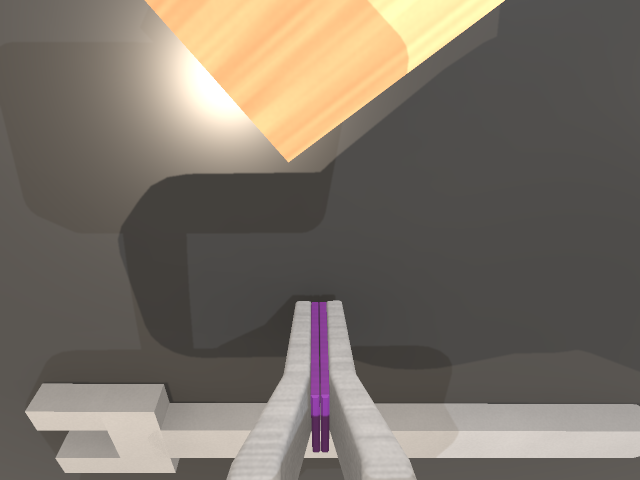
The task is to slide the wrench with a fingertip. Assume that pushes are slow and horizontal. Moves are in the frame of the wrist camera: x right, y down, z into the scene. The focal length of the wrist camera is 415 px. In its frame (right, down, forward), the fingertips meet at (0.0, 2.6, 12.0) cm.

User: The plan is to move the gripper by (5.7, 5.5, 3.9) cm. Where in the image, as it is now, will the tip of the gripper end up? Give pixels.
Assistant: (468, 451)

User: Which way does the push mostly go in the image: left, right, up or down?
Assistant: right

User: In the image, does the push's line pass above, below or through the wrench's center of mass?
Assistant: Above it

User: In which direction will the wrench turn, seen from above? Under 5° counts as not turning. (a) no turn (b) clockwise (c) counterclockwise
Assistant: b
